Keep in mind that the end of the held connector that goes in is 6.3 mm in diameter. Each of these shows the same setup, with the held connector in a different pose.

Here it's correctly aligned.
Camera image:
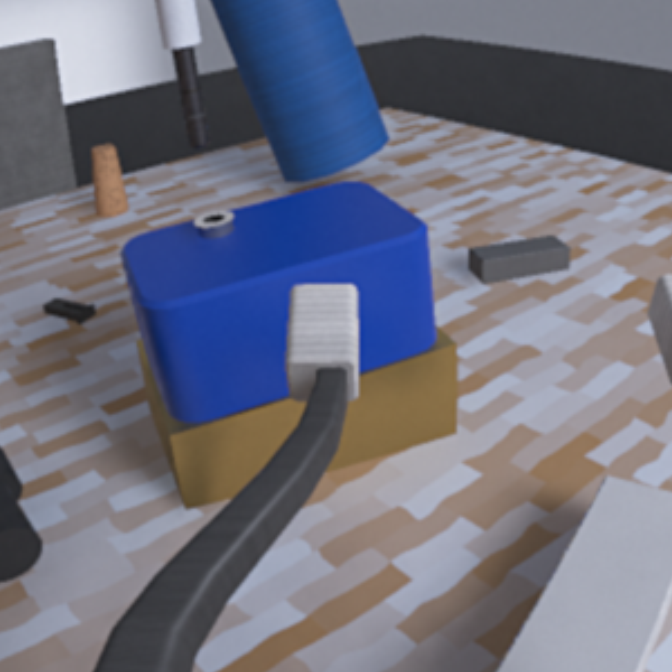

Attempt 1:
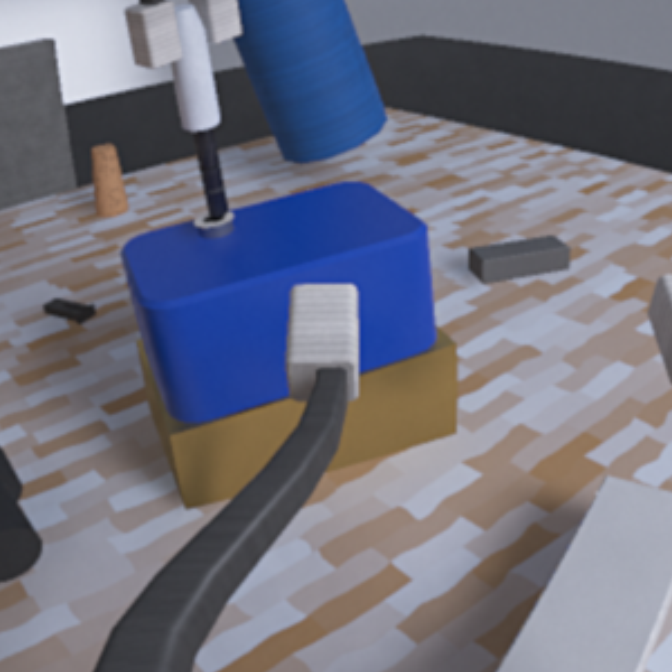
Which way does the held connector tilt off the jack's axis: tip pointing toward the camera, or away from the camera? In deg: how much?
Away, 8°

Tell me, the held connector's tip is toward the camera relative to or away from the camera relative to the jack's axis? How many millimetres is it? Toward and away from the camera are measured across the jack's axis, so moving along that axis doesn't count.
Away, 1.4 mm
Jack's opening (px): [213, 218]
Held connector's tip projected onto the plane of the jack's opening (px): [219, 216]

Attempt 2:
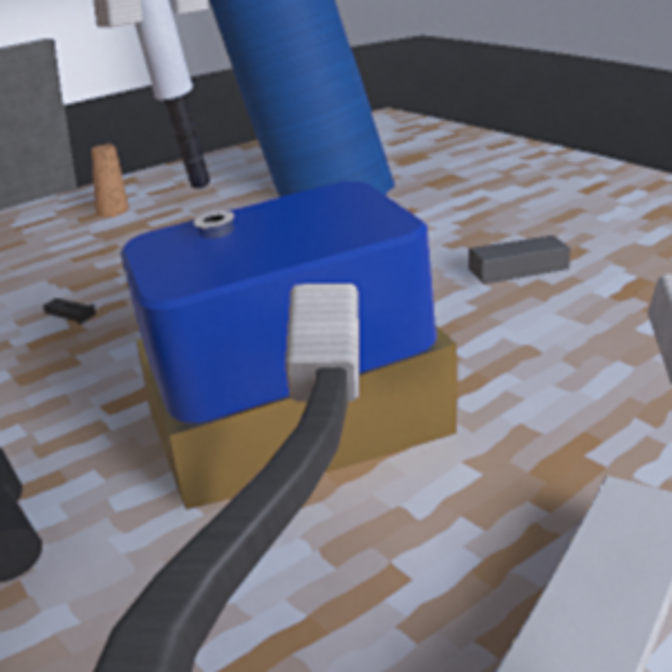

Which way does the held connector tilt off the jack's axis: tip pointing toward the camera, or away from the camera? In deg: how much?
Away, 4°

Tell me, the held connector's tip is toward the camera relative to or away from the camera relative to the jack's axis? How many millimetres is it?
Away, 2.7 mm
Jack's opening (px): [213, 218]
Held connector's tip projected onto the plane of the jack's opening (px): [207, 217]

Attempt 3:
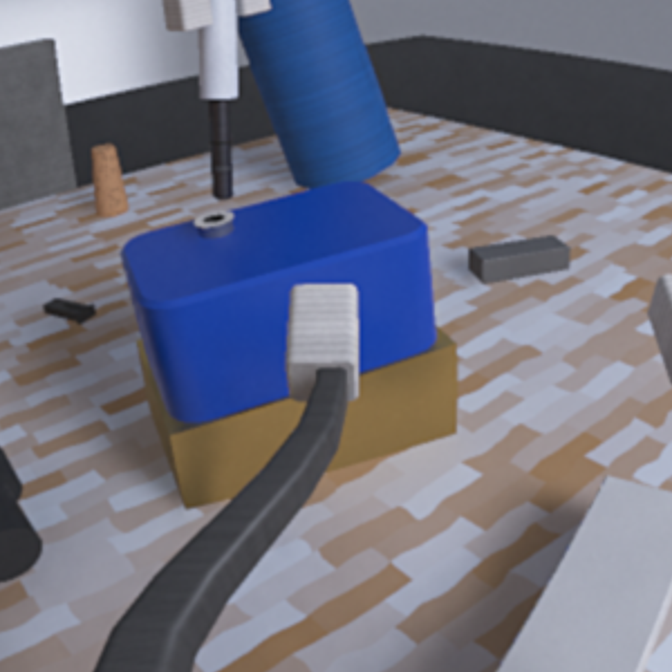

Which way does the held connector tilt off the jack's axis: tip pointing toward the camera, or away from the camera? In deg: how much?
Toward, 6°

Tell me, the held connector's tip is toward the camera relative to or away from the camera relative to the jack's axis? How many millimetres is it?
Toward, 0.9 mm
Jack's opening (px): [213, 218]
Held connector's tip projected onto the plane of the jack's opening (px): [226, 217]
